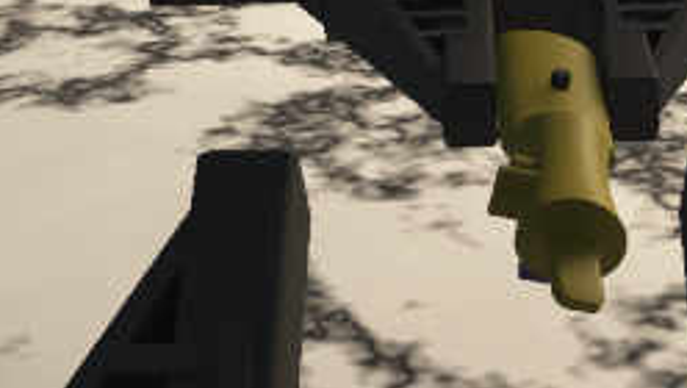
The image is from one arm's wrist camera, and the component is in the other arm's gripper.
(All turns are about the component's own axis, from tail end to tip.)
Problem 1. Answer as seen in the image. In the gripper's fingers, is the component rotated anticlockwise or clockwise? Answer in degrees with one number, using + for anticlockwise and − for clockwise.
-15
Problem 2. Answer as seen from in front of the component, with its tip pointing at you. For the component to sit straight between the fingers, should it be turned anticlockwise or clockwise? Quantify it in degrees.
15° anticlockwise
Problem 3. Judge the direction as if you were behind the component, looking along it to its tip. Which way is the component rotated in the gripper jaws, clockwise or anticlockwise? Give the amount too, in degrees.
15° anticlockwise
